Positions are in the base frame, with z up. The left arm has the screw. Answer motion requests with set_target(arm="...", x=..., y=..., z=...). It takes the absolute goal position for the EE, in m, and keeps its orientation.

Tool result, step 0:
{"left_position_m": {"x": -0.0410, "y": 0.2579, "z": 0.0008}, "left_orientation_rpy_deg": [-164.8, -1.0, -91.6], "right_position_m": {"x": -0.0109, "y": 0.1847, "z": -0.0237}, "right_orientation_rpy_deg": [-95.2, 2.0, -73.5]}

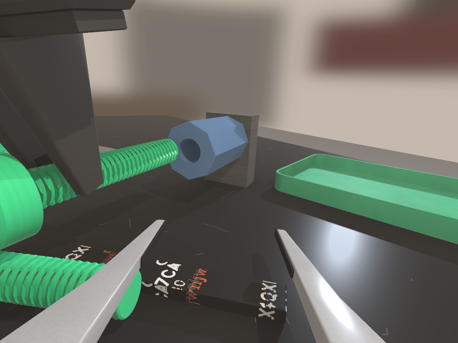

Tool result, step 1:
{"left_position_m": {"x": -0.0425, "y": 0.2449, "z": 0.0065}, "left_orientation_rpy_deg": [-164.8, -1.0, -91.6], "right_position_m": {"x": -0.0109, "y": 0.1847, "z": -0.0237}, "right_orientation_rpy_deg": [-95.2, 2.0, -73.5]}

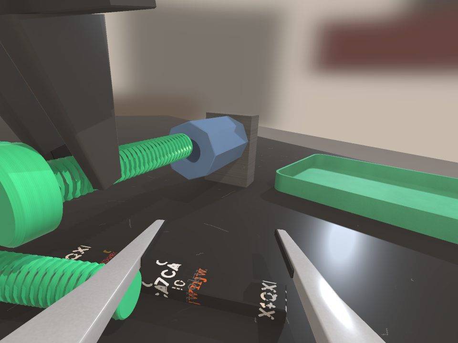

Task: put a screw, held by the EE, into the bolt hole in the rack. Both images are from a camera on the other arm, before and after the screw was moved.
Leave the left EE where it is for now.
set_target(arm="left", x=-0.0425, y=0.2449, z=0.0065)
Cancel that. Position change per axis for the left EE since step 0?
{"x": -0.0015, "y": -0.0130, "z": 0.0057}
